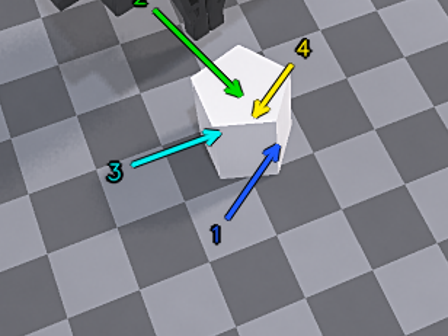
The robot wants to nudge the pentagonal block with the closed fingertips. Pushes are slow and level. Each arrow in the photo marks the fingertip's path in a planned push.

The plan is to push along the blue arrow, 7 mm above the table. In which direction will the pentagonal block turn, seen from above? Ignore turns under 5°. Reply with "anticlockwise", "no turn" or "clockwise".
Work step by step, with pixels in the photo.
The push goes from (227, 217) to (277, 146).
In the photo, it goes mostly up.
The center of mass is at (244, 116). Projected to the push's height, it's at (246, 133).
The push's line passes right of the center of mass.
Pushing up, right of the center of mass, turns it counterclockwise.
Answer: anticlockwise
